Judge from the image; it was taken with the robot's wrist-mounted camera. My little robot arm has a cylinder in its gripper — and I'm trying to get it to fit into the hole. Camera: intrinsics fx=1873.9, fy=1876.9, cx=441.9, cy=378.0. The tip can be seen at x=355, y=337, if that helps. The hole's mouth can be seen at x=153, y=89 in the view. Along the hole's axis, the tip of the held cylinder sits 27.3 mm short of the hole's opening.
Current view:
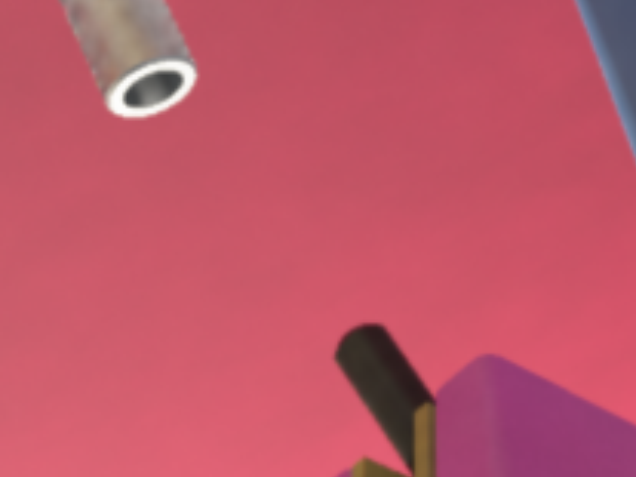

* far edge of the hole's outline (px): x=161, y=104
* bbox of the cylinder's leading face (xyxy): [337, 323, 374, 351]
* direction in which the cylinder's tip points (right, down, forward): [-0.52, -0.75, 0.41]
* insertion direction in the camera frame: [-0.42, -0.85, 0.31]
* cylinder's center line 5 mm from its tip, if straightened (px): x=380, y=388
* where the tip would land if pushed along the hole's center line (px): x=230, y=76
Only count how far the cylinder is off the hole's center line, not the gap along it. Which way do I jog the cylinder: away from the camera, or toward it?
toward
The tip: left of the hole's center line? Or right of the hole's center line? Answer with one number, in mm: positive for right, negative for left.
6.5
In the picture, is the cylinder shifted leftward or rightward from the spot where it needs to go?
It's shifted rightward.
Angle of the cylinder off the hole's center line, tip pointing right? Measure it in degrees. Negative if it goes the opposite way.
-7.6
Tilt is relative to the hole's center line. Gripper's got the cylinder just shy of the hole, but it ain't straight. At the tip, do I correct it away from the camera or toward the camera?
Toward
